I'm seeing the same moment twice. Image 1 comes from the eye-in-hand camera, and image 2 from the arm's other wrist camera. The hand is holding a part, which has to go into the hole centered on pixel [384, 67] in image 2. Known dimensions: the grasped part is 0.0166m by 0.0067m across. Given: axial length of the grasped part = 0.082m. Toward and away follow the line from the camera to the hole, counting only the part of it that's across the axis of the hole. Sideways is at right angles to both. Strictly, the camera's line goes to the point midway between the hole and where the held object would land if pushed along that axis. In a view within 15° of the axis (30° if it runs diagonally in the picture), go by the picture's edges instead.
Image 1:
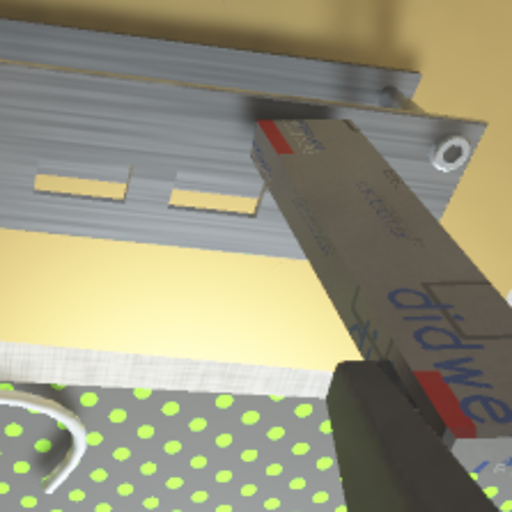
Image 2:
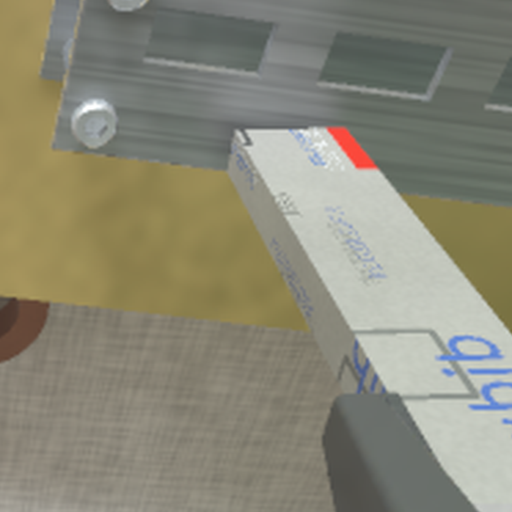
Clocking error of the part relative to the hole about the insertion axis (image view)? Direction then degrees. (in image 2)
CCW 8 deg
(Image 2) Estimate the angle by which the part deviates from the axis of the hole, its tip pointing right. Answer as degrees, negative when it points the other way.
-2
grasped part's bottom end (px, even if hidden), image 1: (298, 136)
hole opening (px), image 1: (217, 194)
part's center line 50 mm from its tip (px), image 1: (402, 285)
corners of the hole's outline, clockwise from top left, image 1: (178, 170), (269, 180), (255, 218), (167, 208)
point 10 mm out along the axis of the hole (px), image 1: (230, 218)
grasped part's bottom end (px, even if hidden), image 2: (283, 148)
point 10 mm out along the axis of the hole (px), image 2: (408, 94)
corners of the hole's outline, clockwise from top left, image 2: (336, 31), (455, 48), (430, 100), (315, 85)
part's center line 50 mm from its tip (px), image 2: (404, 331)
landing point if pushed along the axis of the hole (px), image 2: (281, 143)
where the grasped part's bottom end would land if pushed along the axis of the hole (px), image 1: (295, 133)
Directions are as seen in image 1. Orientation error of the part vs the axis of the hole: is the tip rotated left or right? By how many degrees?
right, 1 degree
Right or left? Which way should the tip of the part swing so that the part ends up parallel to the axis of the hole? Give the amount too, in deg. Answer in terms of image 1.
left, 1 degree
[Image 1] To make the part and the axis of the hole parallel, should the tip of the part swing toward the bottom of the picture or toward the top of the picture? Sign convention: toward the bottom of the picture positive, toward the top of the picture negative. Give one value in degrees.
2
